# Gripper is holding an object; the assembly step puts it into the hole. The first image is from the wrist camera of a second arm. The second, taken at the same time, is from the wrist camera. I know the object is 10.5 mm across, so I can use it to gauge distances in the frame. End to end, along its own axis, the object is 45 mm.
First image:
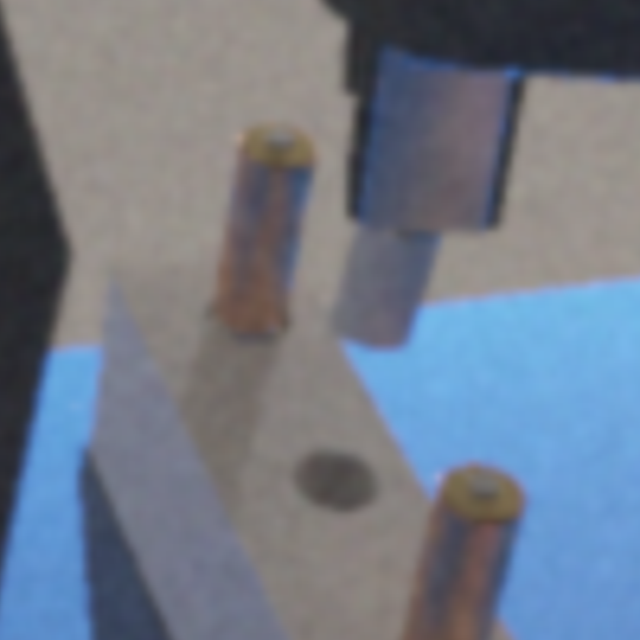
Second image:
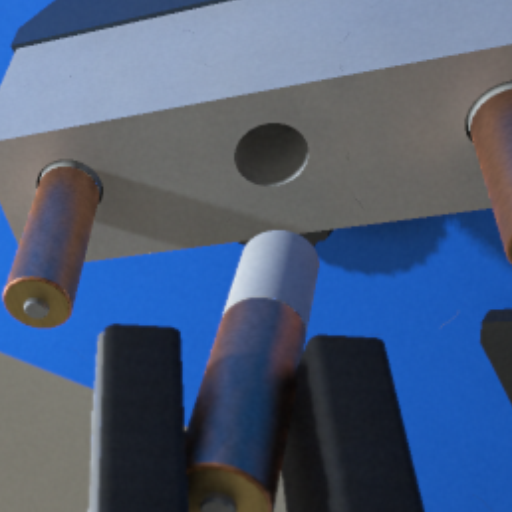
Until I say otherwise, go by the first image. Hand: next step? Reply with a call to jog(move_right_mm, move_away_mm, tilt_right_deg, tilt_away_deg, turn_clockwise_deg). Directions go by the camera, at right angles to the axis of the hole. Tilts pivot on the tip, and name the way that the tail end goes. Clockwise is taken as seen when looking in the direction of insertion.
jog(-0.3, 1.2, -4, -10, 0)
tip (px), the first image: (369, 332)
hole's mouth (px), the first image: (336, 480)
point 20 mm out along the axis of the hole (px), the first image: (360, 362)
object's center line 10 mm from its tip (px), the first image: (390, 261)
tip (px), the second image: (280, 262)
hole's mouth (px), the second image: (271, 155)
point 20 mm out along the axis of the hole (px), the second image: (271, 234)
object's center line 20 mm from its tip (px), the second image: (257, 352)
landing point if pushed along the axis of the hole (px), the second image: (279, 156)
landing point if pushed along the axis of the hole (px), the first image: (337, 487)
